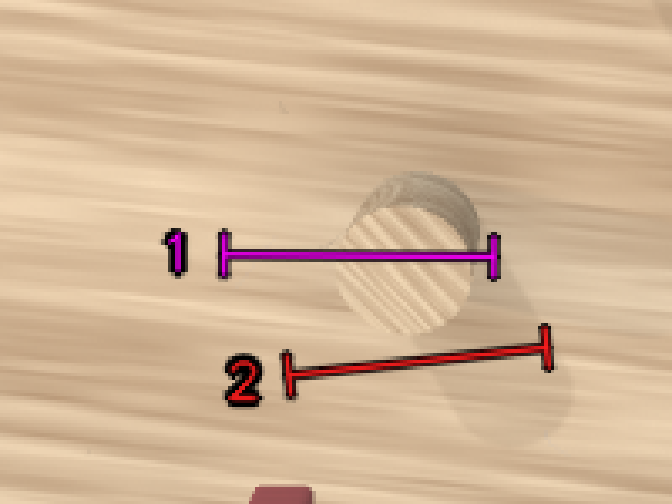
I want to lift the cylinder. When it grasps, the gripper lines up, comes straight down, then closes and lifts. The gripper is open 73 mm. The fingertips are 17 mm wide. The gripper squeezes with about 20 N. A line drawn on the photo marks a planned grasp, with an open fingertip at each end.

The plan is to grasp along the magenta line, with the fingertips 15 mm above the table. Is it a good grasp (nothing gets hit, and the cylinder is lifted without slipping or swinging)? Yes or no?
Yes
